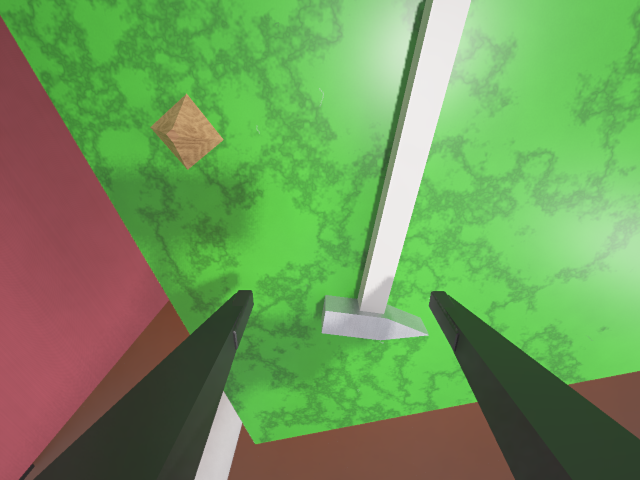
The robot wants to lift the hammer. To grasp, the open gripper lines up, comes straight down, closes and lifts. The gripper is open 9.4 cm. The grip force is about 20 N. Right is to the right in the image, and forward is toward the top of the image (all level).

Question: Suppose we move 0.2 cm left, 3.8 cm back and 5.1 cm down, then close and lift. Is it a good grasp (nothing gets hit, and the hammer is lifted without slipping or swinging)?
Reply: Yes.

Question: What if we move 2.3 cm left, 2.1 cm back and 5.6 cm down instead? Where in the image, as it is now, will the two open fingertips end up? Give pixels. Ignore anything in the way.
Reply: (241, 278) and (368, 279)

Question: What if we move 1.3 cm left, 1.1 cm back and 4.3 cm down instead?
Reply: (250, 276) and (387, 277)

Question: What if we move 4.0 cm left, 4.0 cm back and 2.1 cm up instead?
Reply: (175, 384) and (355, 386)

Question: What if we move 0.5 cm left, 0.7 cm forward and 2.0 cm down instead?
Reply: (250, 269) and (410, 270)
